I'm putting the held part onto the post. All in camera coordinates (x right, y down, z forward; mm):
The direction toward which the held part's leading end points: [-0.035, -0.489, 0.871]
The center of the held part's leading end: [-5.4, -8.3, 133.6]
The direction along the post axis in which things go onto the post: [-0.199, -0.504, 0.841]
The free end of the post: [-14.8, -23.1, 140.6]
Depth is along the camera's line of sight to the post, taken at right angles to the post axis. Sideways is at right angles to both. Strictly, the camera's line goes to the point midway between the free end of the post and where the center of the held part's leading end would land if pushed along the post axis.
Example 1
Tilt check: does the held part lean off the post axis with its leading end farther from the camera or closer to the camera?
Farther

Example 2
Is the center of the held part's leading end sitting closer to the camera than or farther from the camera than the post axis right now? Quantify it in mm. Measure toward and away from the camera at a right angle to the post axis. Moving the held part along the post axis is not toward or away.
10.4 mm farther

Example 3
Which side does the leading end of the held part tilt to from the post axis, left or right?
Right

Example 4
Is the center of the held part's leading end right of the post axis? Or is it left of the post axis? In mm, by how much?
4.0 mm right
